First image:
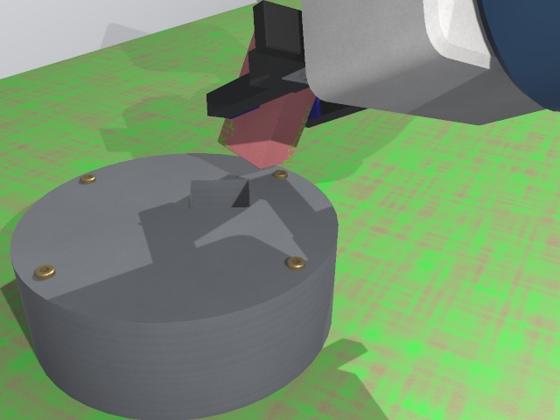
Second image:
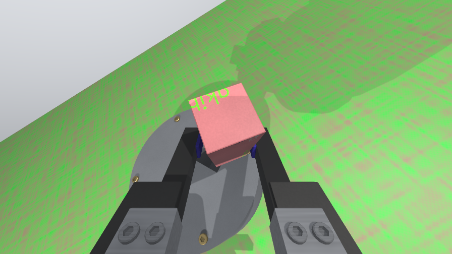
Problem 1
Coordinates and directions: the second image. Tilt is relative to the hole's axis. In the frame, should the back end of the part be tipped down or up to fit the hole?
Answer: up

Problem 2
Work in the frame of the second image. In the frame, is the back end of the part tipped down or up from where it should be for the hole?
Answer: down

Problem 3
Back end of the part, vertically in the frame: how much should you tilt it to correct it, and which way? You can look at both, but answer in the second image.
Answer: 9°, up

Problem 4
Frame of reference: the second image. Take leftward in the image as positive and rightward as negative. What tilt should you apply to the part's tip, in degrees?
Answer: -17°

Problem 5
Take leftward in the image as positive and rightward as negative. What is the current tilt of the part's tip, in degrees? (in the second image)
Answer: 17°

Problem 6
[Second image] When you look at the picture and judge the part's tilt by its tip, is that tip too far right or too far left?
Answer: The tip is too far left.

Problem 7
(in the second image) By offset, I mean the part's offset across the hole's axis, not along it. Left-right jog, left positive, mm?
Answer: 18.1 mm

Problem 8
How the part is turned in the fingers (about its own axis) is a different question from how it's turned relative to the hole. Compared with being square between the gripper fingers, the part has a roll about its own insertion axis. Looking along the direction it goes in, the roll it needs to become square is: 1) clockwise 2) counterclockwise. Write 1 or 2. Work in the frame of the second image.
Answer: 1

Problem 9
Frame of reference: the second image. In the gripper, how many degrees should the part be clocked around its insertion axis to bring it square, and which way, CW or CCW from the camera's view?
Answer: 21° CW
